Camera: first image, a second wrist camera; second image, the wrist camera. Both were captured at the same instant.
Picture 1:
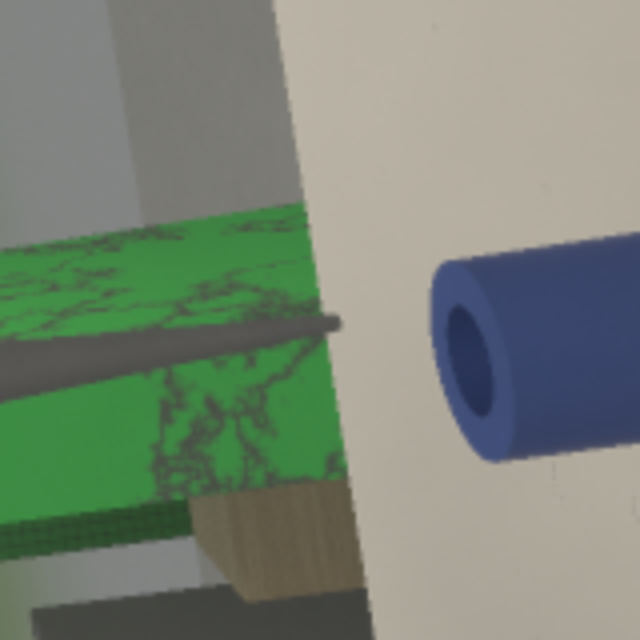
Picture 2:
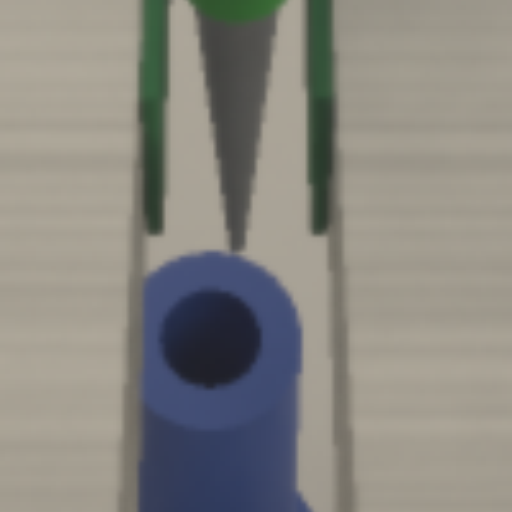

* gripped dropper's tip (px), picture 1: (338,322)
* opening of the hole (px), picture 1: (469,360)
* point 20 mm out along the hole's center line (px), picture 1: (221,396)
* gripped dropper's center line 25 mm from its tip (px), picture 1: (38,366)
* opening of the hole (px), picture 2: (210,337)
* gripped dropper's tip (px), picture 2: (236,246)
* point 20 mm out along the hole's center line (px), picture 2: (208,229)
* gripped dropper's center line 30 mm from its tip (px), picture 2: (236,63)
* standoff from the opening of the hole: 9.2 mm
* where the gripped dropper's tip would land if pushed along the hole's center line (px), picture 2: (236,295)
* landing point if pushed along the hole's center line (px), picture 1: (453,305)
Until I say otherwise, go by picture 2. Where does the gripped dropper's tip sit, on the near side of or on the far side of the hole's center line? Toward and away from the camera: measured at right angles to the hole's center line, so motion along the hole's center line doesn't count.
far side
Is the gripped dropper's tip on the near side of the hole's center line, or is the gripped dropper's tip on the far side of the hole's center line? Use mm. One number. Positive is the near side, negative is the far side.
-4.1
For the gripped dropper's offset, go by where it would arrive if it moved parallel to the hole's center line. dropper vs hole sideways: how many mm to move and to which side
2.5 mm, left
